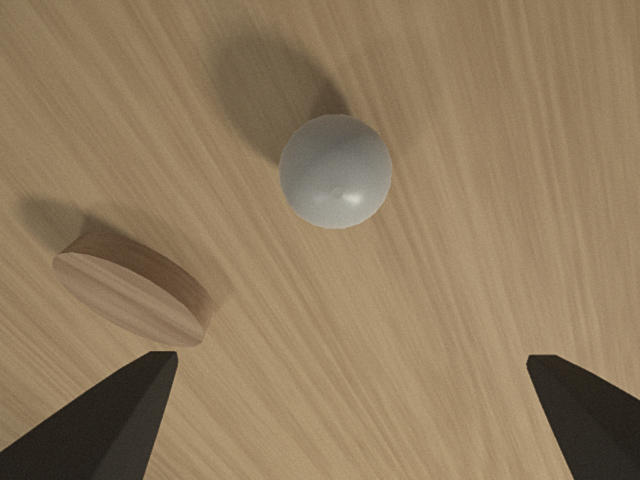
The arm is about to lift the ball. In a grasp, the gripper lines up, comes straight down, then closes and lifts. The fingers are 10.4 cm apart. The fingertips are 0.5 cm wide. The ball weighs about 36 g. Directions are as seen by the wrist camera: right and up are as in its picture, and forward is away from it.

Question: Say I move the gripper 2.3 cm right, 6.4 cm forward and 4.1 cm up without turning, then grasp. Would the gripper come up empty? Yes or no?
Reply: Yes
